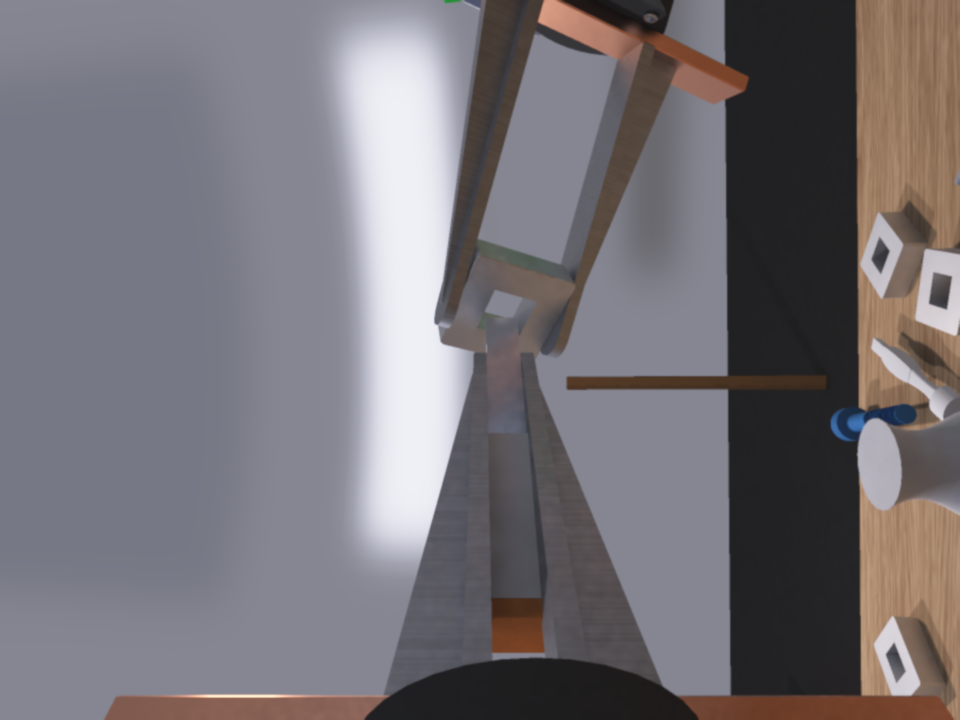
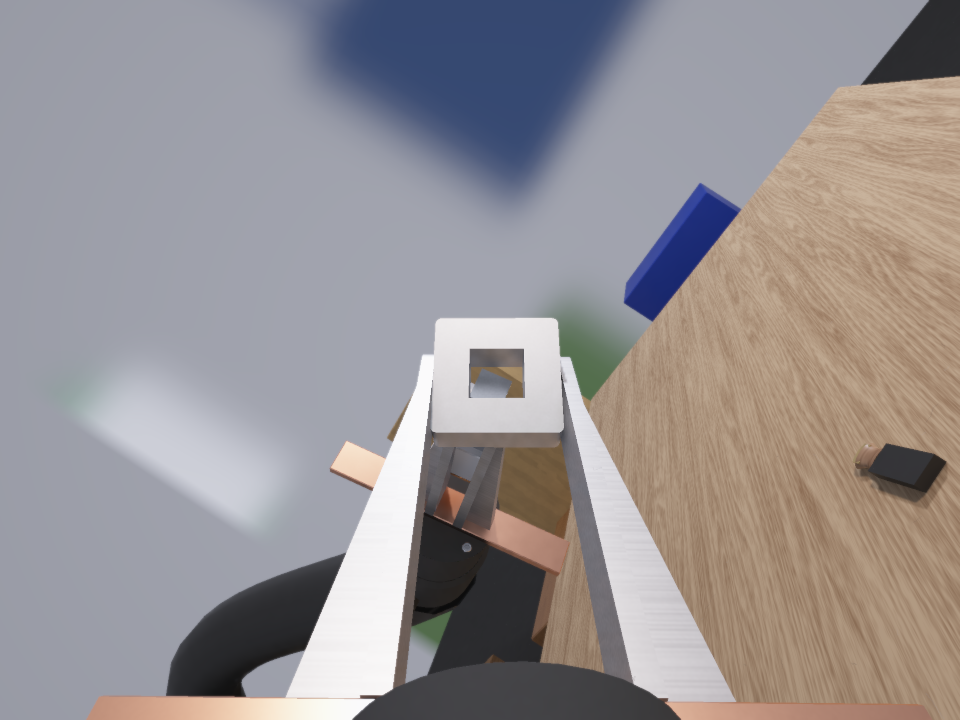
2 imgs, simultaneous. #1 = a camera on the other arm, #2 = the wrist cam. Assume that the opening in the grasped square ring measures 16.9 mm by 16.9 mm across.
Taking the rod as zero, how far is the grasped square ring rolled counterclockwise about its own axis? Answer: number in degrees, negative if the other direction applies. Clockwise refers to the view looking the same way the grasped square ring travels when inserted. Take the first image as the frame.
22.5

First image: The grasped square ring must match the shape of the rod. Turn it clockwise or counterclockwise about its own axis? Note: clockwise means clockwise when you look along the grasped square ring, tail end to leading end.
clockwise

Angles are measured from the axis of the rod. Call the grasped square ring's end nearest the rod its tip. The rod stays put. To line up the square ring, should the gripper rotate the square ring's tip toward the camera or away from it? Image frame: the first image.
Rotate the tip 1.7° away from the camera.

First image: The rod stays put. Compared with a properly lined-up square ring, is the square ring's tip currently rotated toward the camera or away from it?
The tip is rotated 1.7° toward the camera.

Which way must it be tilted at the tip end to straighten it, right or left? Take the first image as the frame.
left

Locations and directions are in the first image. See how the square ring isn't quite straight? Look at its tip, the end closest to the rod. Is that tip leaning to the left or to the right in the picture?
Right

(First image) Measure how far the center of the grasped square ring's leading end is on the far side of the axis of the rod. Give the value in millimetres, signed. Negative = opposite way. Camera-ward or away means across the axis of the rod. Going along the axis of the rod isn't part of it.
-1.9

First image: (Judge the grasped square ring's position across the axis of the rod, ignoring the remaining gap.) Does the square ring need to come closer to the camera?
No.
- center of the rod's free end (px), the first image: (501, 329)
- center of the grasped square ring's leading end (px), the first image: (506, 314)
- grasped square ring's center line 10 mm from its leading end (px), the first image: (502, 300)
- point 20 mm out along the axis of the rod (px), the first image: (499, 297)
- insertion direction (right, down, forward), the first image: [0.00, 0.65, -0.76]
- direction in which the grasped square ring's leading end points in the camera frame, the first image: [0.14, 0.61, -0.78]
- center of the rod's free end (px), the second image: (490, 388)
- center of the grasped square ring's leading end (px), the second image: (496, 390)
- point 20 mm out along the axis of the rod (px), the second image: (497, 366)
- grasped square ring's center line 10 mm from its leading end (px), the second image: (496, 376)
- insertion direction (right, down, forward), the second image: [-0.09, 0.39, 0.92]
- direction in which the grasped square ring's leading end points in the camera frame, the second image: [0.02, 0.47, 0.88]
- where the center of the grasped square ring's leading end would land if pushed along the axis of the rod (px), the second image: (494, 396)
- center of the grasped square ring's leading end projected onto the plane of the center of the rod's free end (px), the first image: (507, 325)

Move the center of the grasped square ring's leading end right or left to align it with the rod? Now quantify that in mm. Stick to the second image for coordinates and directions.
left, 2.0 mm

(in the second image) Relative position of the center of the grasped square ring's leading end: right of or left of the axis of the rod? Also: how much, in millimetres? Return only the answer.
right, 2.0 mm
